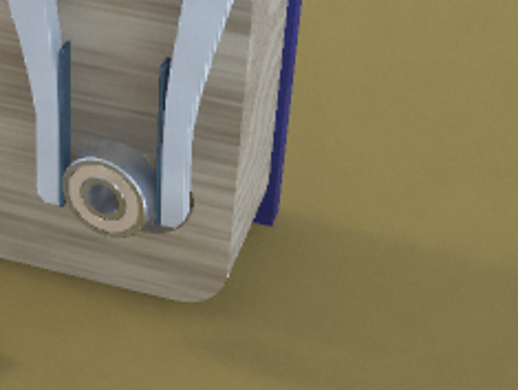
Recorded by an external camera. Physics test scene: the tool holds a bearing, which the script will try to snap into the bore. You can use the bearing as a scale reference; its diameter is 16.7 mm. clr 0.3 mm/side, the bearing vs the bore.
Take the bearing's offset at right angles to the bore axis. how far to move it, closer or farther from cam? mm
farther, 3.5 mm
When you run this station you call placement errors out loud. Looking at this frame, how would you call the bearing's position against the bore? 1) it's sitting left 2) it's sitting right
1
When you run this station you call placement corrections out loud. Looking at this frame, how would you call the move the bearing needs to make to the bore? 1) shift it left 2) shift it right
2
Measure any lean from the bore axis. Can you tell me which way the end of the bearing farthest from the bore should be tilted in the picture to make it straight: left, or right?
Right
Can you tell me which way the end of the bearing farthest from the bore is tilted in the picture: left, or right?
Left
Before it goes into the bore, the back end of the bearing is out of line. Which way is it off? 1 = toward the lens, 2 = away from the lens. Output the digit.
2
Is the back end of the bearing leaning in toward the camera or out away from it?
away
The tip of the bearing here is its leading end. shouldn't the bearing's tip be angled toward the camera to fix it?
no
